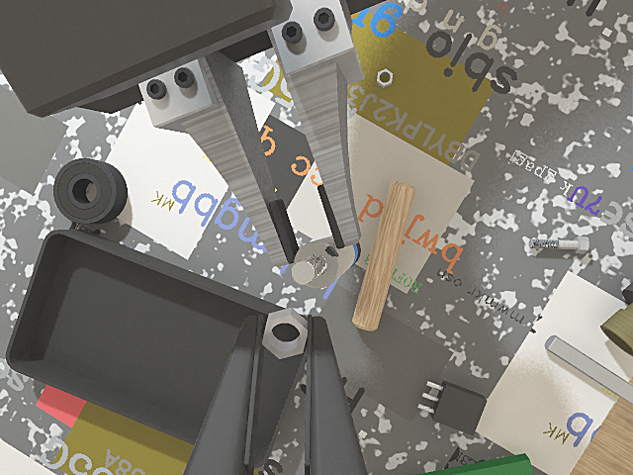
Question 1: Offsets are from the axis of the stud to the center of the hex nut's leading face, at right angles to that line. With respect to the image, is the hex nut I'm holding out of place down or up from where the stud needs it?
down

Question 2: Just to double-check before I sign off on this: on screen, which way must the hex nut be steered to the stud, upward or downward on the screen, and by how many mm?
Upward, 13.1 mm

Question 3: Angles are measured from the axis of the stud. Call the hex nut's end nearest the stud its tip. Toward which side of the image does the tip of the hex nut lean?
Left

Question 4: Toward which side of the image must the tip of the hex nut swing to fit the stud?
Right

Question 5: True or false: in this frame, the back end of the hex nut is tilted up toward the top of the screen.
False

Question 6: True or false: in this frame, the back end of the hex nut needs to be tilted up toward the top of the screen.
True

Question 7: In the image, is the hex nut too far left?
Yes
